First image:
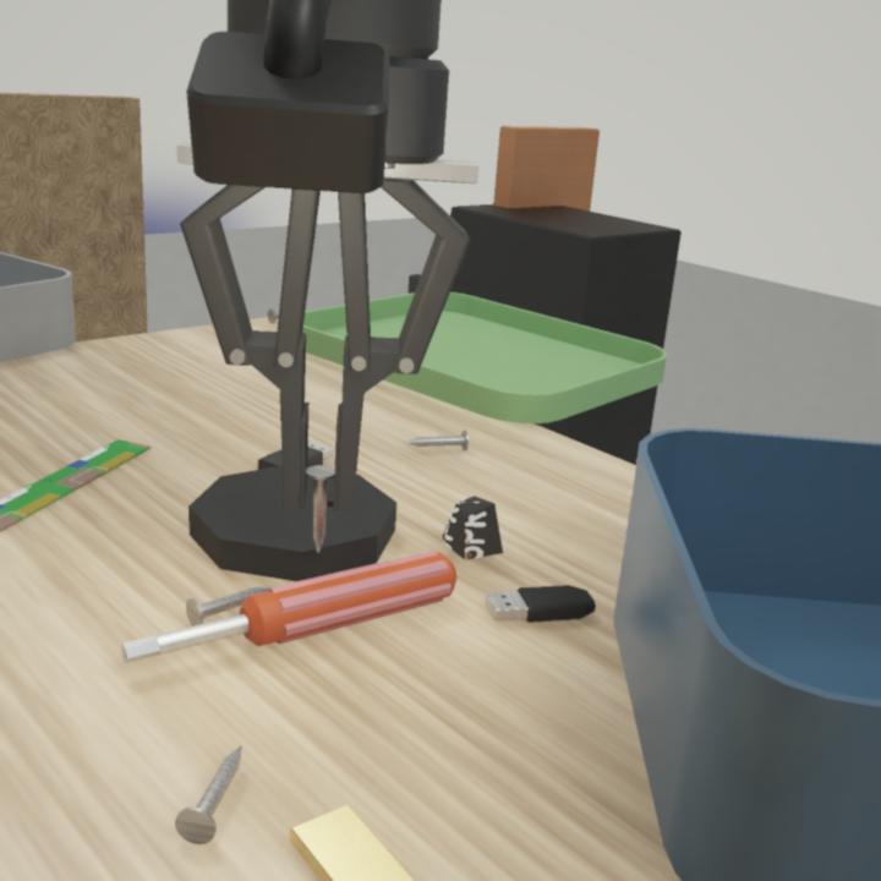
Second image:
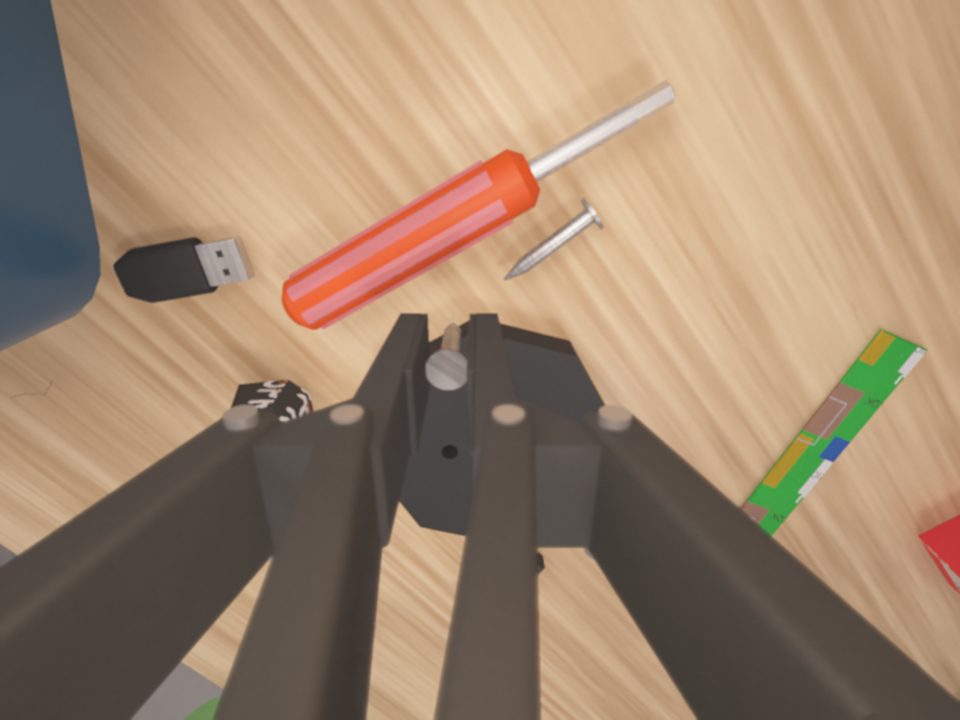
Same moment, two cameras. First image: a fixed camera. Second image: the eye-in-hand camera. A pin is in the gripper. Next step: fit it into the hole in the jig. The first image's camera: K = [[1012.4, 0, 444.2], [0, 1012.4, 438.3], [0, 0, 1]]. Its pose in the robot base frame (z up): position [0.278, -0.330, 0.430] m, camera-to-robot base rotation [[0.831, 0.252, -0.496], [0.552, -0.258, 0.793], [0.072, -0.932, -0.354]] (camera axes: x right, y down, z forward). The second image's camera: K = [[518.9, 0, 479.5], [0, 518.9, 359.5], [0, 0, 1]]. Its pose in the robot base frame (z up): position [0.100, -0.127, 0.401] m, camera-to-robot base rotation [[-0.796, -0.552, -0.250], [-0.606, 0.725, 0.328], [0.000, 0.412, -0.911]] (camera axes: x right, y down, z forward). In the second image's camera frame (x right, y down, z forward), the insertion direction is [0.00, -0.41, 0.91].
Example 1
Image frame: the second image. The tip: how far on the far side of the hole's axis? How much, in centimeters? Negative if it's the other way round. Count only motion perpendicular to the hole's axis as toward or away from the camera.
-4.4
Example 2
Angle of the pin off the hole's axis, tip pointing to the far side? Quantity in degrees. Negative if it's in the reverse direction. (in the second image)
0
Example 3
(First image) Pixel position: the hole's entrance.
[330, 504]
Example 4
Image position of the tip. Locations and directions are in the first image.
[318, 552]
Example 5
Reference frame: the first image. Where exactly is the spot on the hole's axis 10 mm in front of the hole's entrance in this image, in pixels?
[330, 480]
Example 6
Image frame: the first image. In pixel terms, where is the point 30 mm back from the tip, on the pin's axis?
[320, 473]
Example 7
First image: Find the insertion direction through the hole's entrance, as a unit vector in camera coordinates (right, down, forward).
[-0.07, 0.93, 0.35]
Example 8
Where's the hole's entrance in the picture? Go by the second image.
[449, 452]
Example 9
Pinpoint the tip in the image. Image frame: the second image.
[453, 323]
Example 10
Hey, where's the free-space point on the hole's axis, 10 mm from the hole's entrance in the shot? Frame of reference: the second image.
[447, 471]
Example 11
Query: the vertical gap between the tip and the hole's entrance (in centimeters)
0.2 cm
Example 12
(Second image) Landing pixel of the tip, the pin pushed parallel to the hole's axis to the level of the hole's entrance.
[454, 321]
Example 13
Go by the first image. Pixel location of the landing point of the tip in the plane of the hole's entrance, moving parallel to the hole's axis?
[318, 556]
